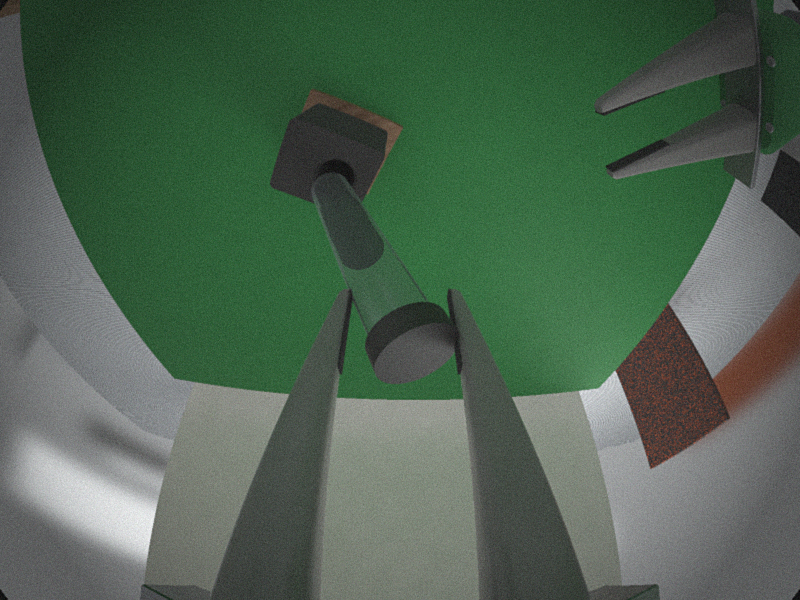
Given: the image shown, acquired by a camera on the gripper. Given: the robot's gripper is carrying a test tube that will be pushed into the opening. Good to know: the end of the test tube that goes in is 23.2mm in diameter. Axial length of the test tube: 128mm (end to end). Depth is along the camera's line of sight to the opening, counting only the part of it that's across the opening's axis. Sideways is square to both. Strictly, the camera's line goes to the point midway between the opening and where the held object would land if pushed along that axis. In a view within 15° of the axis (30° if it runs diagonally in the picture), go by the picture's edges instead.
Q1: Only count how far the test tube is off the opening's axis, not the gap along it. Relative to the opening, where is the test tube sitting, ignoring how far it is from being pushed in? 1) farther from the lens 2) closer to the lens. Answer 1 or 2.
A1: 1

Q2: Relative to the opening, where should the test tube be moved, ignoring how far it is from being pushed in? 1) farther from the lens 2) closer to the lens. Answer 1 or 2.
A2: 2

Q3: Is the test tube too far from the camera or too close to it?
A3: Too far from the camera, by 4.0 mm.

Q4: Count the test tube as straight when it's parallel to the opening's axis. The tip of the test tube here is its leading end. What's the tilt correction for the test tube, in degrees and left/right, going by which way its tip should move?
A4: 19° right

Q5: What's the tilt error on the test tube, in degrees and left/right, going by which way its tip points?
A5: 19° left
